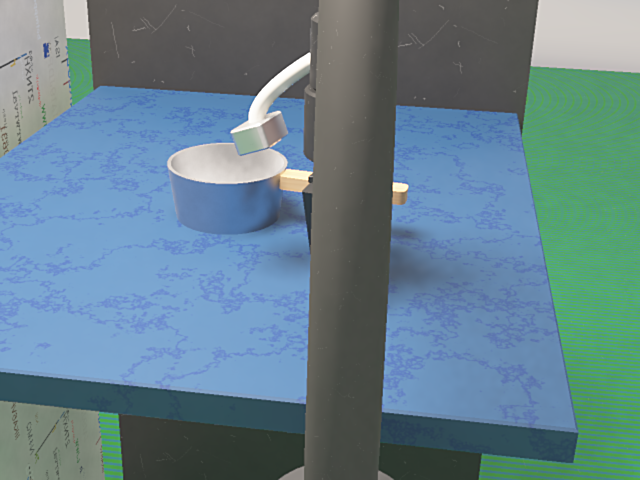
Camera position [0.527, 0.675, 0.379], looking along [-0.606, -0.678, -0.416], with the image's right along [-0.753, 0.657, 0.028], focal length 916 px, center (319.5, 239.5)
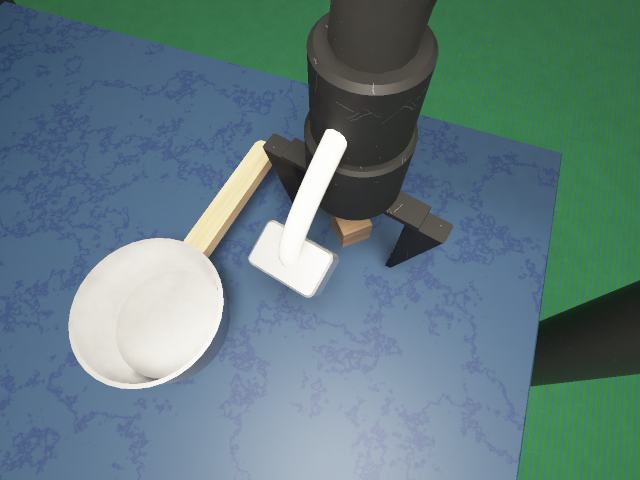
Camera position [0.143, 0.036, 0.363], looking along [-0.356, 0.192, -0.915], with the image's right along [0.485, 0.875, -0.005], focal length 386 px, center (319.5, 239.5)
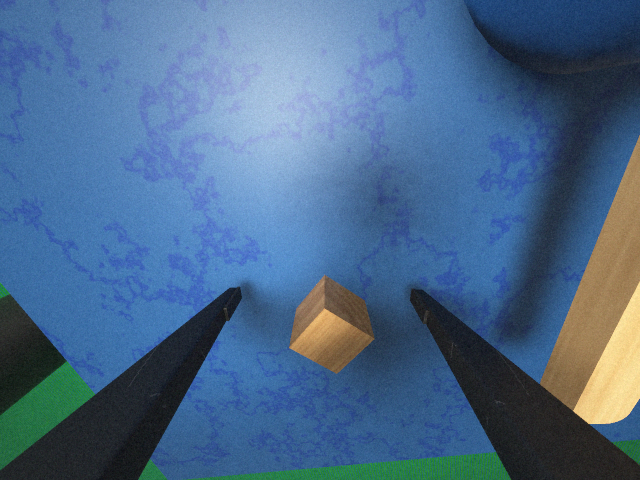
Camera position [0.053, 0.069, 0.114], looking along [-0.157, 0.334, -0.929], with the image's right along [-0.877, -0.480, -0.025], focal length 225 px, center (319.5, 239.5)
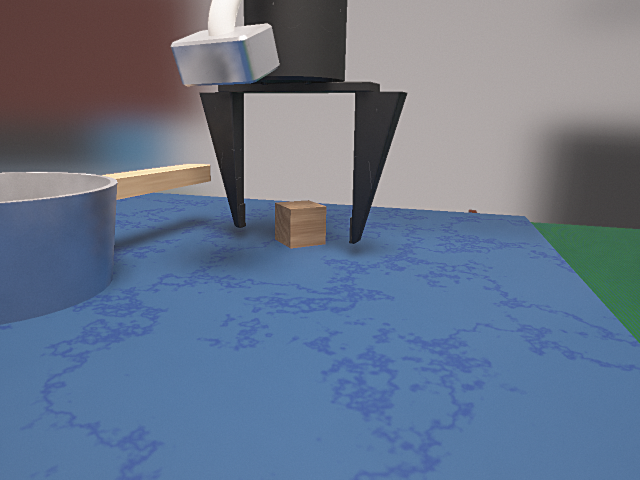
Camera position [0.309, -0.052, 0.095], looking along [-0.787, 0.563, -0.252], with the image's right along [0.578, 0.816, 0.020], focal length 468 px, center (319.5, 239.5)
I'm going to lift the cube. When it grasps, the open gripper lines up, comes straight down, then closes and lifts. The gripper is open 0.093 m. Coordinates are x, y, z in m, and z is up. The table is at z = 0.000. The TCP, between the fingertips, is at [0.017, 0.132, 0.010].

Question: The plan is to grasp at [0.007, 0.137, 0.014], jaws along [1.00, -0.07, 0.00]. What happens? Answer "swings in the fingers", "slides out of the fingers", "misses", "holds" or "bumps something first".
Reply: holds
